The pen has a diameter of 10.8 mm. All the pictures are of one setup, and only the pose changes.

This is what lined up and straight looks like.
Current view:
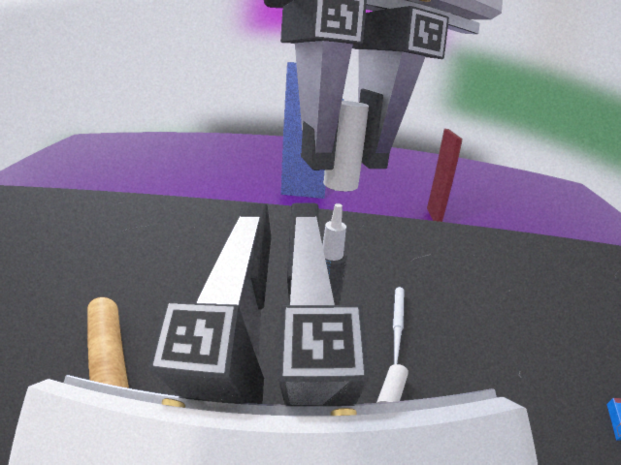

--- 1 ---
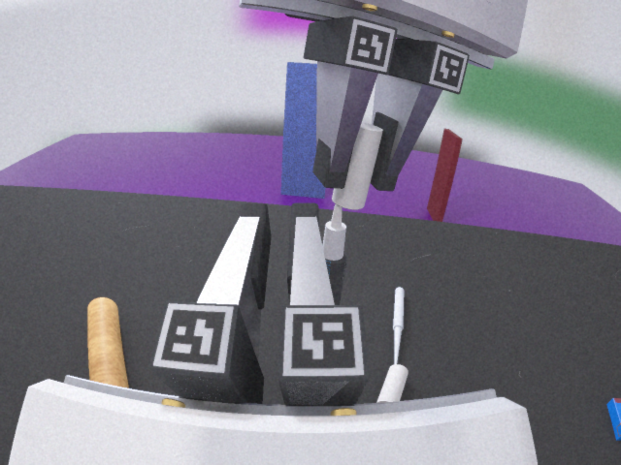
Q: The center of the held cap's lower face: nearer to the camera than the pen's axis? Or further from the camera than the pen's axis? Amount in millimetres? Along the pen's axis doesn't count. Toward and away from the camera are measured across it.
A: further, 3 mm

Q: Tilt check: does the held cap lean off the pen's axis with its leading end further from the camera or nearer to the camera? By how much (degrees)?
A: nearer, 1.0°

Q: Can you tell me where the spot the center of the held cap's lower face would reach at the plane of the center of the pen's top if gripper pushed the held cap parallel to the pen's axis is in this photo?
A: (347, 203)

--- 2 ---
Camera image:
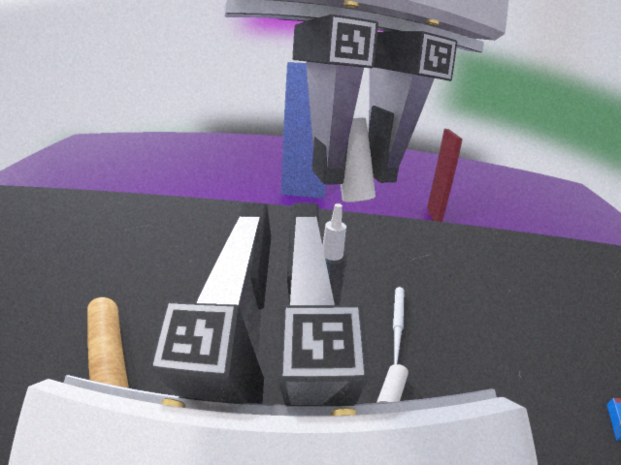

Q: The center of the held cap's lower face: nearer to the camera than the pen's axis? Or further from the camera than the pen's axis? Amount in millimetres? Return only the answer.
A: further, 4 mm

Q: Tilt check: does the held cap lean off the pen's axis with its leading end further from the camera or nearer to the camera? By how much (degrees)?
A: nearer, 14.7°

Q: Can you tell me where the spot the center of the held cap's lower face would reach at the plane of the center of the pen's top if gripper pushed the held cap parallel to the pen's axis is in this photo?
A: (358, 204)

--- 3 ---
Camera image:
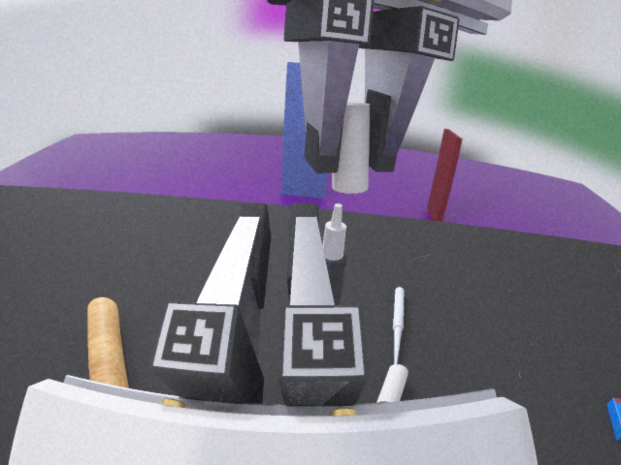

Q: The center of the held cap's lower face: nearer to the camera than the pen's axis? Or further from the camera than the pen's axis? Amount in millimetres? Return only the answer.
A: nearer, 3 mm

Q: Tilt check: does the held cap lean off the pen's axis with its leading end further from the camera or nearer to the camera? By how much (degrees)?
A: nearer, 3.0°

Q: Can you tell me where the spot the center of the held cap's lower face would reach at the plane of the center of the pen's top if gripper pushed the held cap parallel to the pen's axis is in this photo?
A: (347, 209)
